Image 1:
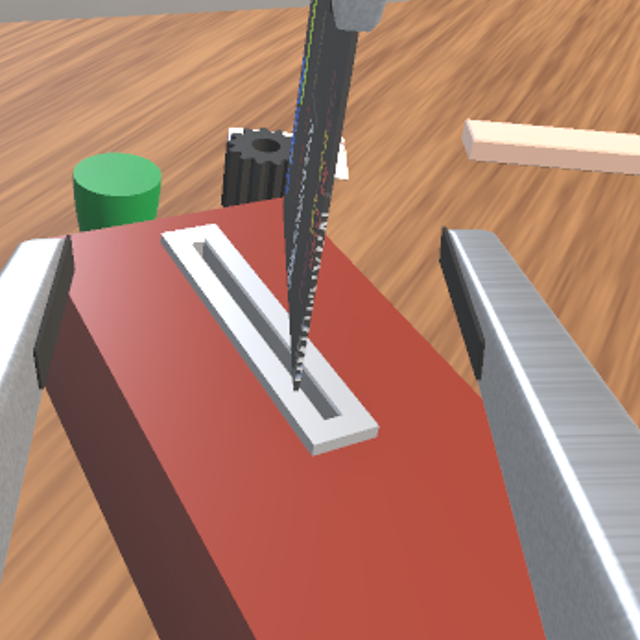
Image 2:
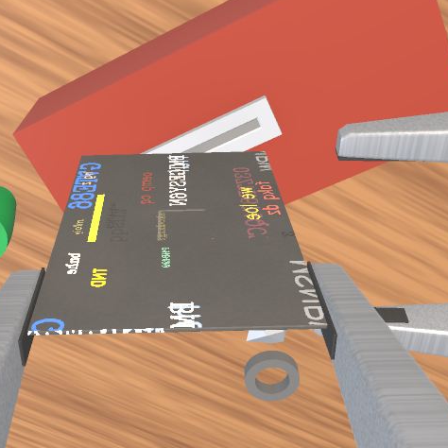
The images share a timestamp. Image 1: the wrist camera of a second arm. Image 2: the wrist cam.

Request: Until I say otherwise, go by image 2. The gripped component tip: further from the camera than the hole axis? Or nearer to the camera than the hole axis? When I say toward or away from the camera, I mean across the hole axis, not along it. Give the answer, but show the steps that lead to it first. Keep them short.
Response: Image 2: tip at (173, 154), hole at (175, 161)
Image 1: tip at (289, 288), hole at (257, 318)
Let g be the gap along the axis, d the offset away from image 2's camera, and s the offset to the right in image 2
s ≈ -0.8 mm
In image 2 it looks -2.0 mm out along the axis: 0.38 g + 0.92 d = -2.0
In image 1 it looks 6.2 mm out along the axis: 0.8 g + 0.01 d - 0.6 s = 6.2
Solving: g = 7.2 mm, d = -5.2 mm
Answer: nearer

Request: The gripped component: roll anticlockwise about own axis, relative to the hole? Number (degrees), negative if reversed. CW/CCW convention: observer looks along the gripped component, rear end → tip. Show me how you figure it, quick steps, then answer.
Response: Across its tip, its midline runs from (86, 156) to (260, 152)
Matched to the hole, that would run from (97, 190) to (252, 116)
So it's rolled about 26° clockwise
Answer: -26

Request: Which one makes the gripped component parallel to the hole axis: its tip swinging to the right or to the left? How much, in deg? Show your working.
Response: Tip at (173, 154)
50 mm back along its center line: (175, 235)
If it were straight, that would be at (164, 236)
The difference has a component of 10.2 px to the right
At about 4.38 px/mm, that's 10.2 / 4.38 = 2.3 mm
Its rear end leans asin(2.3 / 50) = 3° that way, so its tip points to the left
Answer: 3° right
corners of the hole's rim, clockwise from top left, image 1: (191, 241), (203, 239), (339, 414), (324, 418)
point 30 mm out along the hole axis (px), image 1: (274, 179)
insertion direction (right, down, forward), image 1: [-0.09, 0.86, 0.51]
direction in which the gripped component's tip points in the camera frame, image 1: [-0.10, 0.83, 0.55]
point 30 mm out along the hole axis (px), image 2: (171, 204)
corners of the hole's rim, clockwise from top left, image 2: (94, 193), (257, 119), (260, 127), (99, 200)
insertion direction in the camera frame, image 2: [0.04, -0.49, 0.87]
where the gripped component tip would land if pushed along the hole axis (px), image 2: (174, 145)
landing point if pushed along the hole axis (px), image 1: (285, 319)
